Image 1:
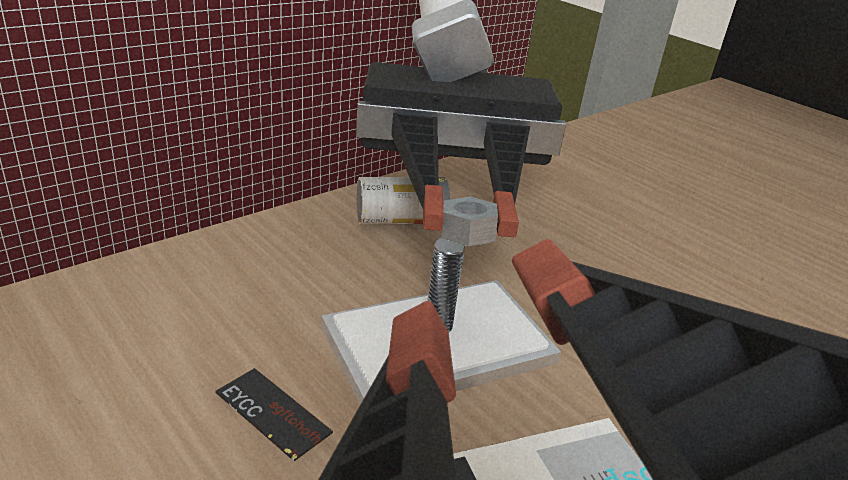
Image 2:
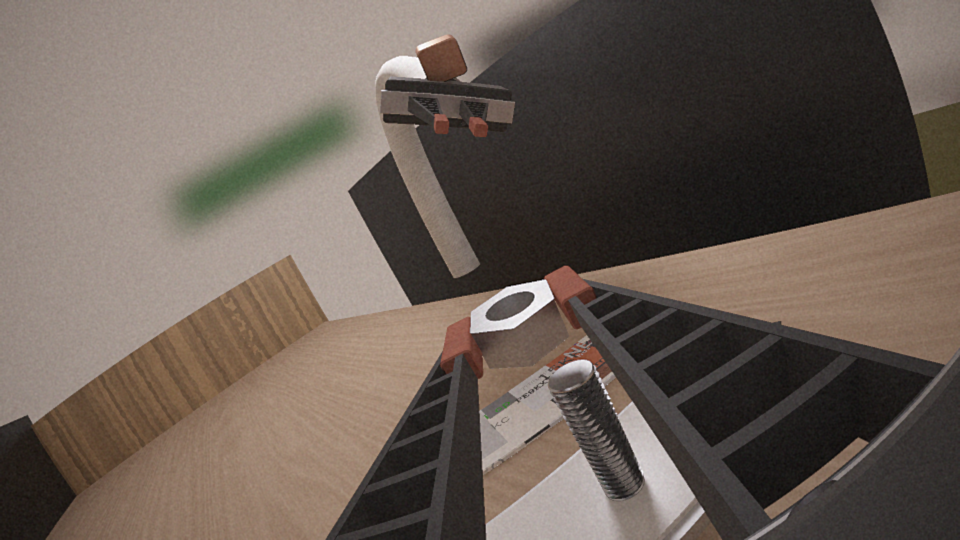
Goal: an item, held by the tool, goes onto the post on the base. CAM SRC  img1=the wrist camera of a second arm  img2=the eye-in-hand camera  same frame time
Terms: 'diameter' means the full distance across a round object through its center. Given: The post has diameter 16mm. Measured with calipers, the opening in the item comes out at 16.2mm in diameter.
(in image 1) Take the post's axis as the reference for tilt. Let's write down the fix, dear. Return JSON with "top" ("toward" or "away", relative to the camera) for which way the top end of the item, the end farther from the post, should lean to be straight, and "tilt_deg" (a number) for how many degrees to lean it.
{"top": "toward", "tilt_deg": 6}

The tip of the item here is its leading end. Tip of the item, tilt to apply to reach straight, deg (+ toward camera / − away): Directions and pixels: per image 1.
-6°
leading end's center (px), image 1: (468, 233)
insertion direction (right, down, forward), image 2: [0.47, 0.86, 0.18]

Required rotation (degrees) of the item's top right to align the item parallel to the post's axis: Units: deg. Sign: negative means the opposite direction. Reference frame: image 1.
+4

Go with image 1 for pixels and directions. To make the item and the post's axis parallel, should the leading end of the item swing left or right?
left
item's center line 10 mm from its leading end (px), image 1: (469, 214)
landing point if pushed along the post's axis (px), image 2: (544, 373)
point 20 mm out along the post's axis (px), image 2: (542, 319)
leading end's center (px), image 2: (527, 341)
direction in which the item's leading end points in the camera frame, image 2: [0.42, 0.86, 0.30]
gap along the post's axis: 13 mm
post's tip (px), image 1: (449, 244)
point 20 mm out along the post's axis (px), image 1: (454, 210)

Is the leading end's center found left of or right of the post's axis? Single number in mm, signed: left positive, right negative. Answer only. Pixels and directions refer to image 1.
-8

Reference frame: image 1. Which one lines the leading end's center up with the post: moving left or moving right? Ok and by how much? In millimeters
left, 8 mm
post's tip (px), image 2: (570, 374)
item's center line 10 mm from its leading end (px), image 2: (514, 315)
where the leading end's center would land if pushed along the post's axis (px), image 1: (464, 255)

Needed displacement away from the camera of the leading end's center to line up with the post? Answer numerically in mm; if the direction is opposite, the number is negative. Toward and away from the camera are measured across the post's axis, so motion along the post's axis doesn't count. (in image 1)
+8

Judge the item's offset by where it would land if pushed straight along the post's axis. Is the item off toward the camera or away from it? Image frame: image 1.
toward

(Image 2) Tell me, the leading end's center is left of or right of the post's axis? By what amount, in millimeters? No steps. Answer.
left, 7 mm

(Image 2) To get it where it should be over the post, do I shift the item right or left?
right
